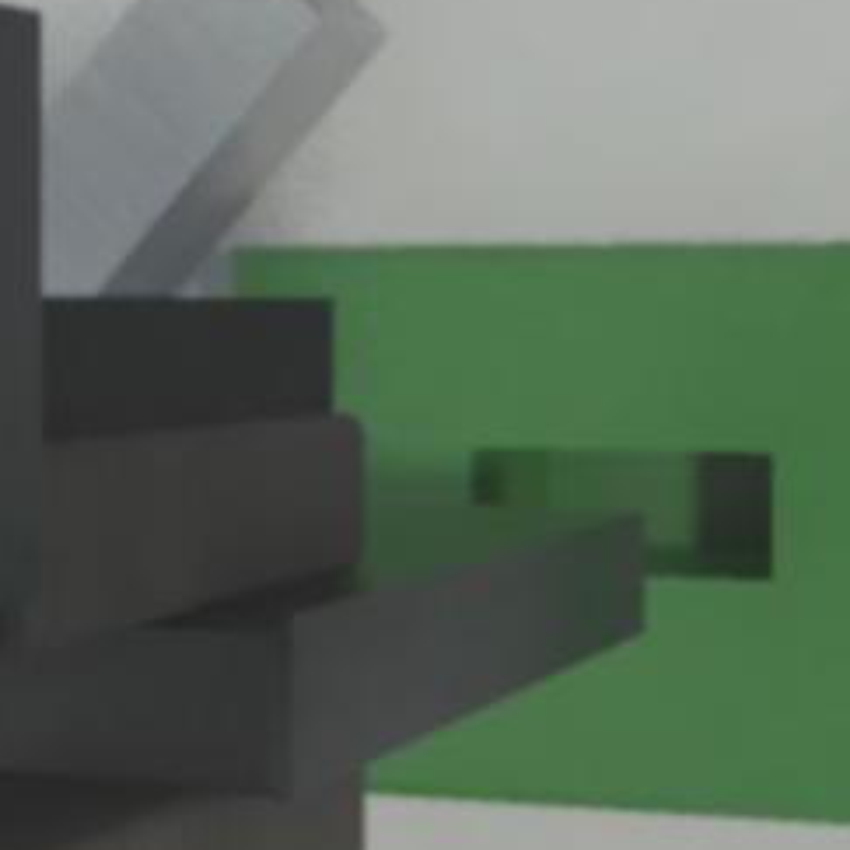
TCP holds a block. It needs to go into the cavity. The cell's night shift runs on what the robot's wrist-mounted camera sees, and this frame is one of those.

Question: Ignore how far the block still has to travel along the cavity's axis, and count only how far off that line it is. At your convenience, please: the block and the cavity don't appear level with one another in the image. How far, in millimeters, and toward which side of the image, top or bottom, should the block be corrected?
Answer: Toward the top, 1 mm
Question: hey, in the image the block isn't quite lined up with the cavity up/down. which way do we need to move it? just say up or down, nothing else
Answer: up
